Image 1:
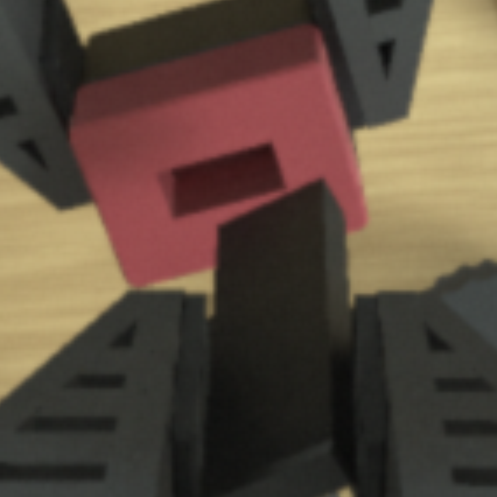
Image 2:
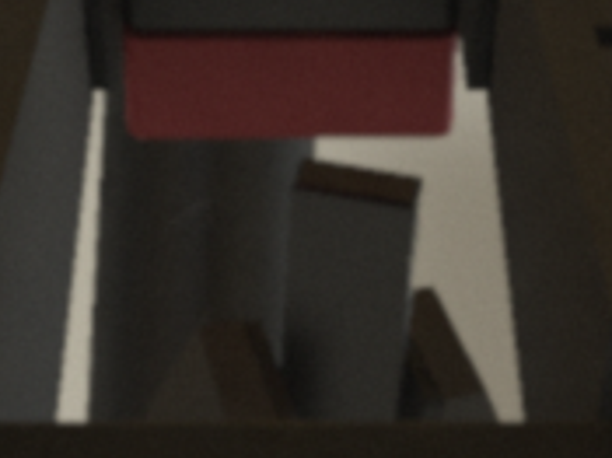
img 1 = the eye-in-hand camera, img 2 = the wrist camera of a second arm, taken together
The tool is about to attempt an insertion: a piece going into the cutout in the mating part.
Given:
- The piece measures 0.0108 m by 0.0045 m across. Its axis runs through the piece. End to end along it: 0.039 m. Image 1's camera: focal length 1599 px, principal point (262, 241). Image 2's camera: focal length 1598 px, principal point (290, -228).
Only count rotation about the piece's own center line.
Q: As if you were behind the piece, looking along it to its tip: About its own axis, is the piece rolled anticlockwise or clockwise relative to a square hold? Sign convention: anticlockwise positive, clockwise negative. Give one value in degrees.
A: 29

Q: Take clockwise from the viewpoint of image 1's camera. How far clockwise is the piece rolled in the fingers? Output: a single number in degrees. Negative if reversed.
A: -29

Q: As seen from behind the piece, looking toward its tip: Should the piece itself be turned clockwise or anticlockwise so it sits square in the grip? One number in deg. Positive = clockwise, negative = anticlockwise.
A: 29

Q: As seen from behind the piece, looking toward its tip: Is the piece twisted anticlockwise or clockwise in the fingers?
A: Anticlockwise
